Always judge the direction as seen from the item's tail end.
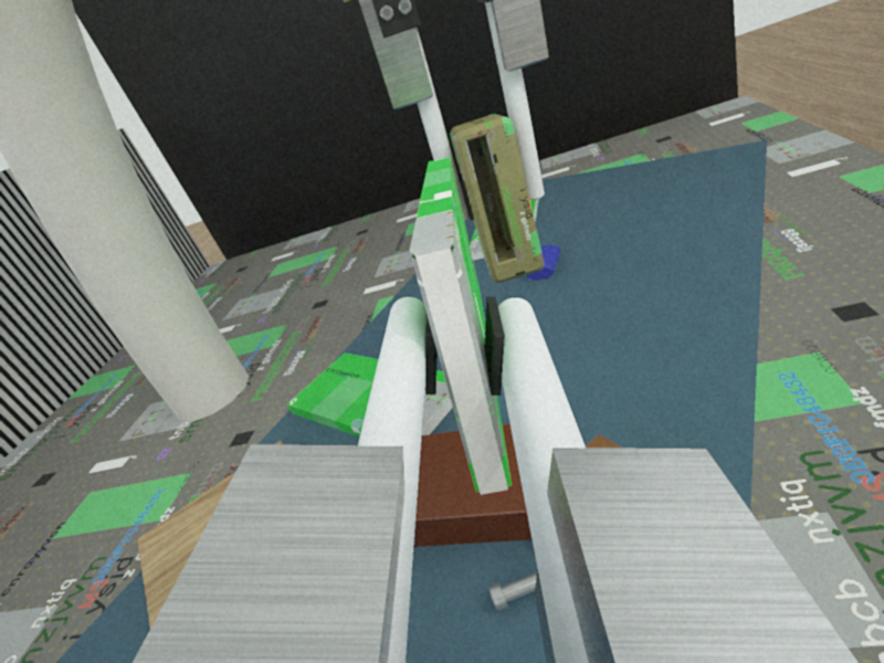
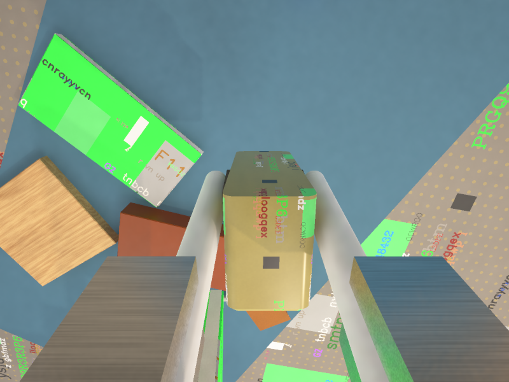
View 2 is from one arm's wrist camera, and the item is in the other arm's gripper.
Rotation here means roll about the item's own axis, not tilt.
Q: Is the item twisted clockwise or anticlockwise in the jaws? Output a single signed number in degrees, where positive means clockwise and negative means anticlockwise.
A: -14
